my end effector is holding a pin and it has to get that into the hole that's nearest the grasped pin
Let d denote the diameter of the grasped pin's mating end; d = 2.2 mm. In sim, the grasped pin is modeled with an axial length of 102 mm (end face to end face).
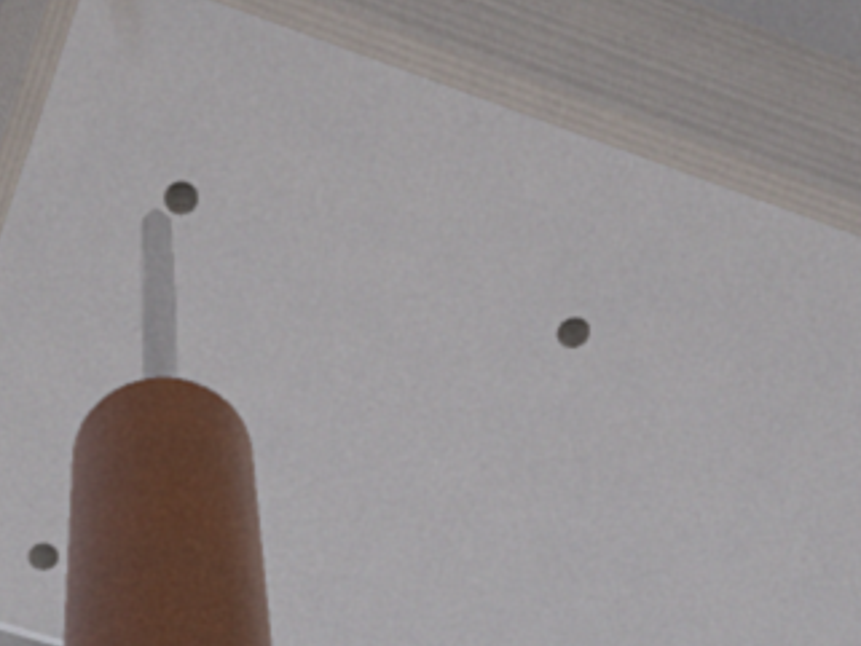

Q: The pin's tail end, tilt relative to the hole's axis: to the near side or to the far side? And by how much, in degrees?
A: 2.8° to the near side
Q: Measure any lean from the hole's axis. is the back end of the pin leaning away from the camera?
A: no
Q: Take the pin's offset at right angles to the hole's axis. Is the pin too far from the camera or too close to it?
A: Too close to the camera, by 1.6 mm.
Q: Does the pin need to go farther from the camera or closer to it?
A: Farther from the camera, by 1.6 mm.
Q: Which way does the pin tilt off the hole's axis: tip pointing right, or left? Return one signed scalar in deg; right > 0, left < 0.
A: +0.7
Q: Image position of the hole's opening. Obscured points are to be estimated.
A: (181, 198)
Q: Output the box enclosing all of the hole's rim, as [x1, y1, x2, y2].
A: [163, 181, 198, 215]
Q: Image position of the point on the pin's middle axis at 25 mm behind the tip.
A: (159, 351)
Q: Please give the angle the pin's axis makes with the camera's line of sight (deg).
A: 19.7
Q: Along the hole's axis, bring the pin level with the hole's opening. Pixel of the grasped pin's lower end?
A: (154, 179)
